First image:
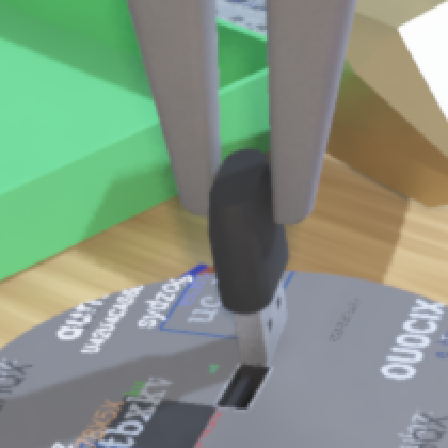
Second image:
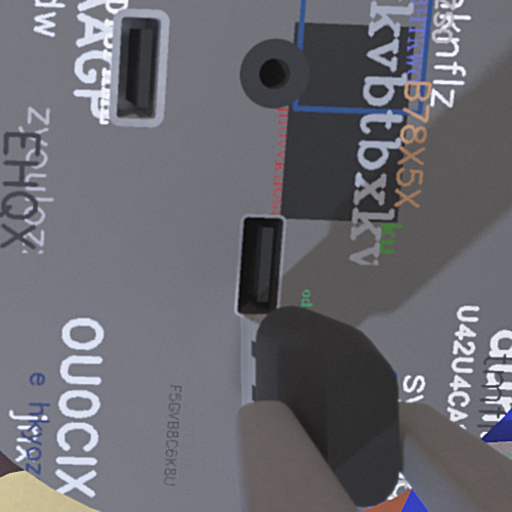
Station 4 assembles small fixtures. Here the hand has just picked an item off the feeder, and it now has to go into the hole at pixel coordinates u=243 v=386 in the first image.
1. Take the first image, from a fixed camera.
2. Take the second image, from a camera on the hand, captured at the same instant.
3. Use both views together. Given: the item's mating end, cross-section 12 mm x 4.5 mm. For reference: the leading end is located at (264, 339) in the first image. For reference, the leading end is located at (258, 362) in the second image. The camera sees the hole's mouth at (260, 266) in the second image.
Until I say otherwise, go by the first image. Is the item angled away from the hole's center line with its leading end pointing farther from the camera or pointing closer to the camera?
farther
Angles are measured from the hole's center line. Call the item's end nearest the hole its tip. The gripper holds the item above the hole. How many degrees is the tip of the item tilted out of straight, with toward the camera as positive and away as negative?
-9°
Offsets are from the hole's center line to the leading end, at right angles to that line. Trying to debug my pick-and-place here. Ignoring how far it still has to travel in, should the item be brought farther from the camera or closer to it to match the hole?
Closer
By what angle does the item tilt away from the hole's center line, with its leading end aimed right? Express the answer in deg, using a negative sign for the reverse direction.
5
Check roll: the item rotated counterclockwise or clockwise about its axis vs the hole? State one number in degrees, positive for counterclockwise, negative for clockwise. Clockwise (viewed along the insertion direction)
2
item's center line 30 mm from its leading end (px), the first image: (240, 186)
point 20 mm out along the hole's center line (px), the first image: (236, 272)
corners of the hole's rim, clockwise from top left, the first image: (240, 363), (271, 367), (246, 410), (214, 406)
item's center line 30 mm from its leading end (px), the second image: (355, 424)
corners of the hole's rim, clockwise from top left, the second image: (243, 216), (283, 217), (276, 315), (236, 313)
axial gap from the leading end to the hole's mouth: 1.2 mm
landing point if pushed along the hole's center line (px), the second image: (255, 358)
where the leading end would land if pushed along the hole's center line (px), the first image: (265, 346)
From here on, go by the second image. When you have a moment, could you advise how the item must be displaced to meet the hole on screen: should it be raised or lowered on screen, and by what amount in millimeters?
Raised, 12.1 mm
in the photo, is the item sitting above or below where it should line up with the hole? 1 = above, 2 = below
2
